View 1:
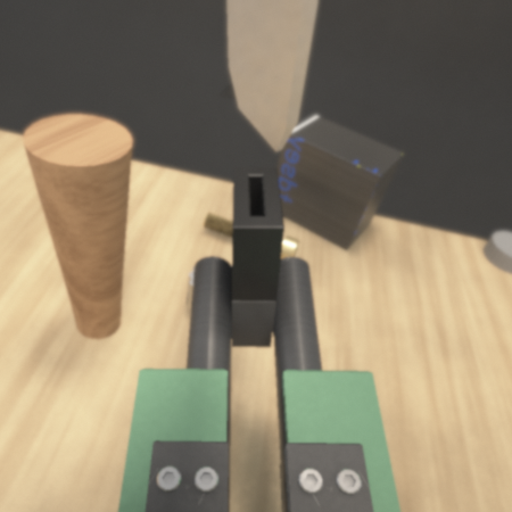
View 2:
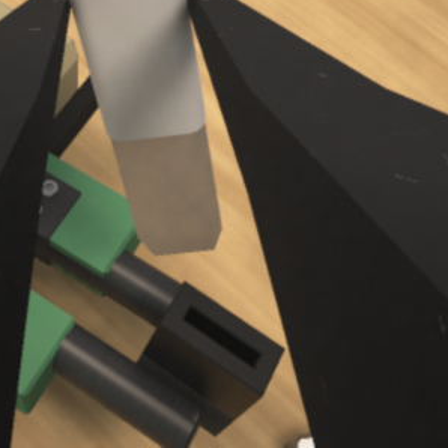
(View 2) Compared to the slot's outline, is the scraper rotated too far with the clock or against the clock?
against

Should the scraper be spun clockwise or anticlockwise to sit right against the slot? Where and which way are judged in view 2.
clockwise

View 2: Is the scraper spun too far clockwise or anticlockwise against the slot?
anticlockwise

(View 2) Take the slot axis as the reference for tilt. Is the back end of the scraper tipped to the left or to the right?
left

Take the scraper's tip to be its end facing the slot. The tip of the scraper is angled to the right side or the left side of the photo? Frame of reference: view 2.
It is angled to the right side.

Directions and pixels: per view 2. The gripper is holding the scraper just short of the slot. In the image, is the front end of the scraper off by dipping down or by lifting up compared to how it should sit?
down

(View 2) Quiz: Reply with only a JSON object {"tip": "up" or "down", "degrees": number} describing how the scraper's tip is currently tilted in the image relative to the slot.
{"tip": "down", "degrees": 12}

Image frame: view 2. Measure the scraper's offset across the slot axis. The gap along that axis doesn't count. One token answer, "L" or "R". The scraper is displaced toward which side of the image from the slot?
L

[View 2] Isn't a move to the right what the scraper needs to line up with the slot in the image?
Yes

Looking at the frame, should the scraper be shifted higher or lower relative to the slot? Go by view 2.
Lower

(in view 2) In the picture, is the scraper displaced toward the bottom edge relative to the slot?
No
